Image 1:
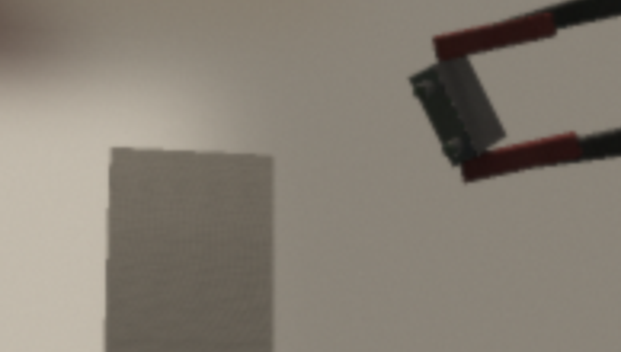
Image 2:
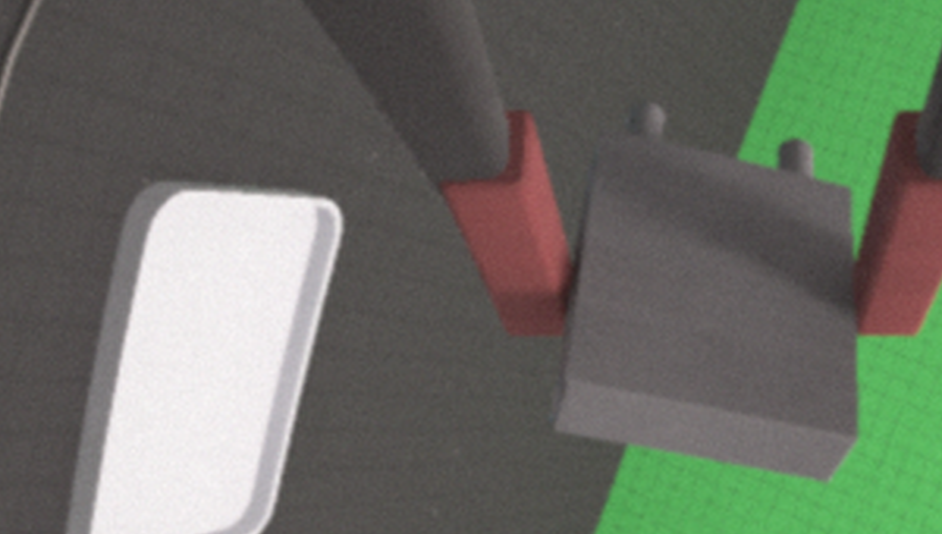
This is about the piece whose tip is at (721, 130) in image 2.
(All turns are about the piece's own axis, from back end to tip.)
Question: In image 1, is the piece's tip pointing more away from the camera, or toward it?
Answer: toward

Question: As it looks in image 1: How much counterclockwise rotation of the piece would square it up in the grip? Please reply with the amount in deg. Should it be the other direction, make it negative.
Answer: -16
